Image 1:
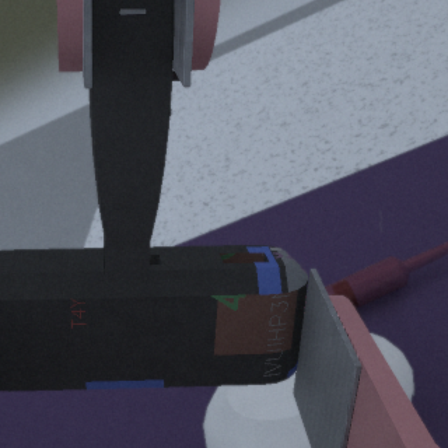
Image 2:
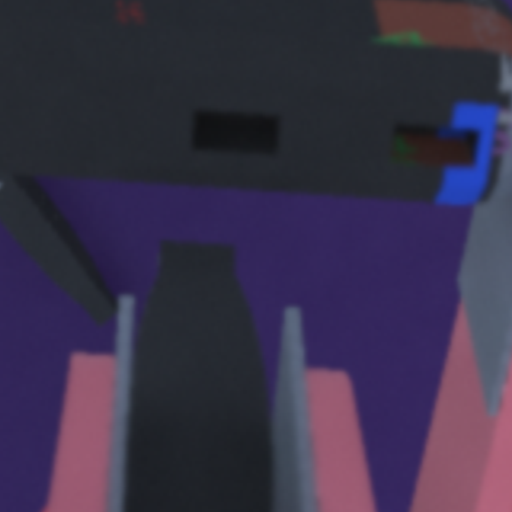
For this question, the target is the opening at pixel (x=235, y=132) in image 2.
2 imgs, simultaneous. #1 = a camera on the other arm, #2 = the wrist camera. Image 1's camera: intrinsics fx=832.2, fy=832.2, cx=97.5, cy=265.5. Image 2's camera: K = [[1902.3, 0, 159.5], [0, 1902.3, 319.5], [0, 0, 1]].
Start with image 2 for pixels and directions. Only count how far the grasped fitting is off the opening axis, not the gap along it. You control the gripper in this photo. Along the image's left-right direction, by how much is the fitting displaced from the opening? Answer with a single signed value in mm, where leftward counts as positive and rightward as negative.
+2.9 mm
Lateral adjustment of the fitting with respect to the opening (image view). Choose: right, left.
Right
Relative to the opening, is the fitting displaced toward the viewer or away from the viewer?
Away from the viewer
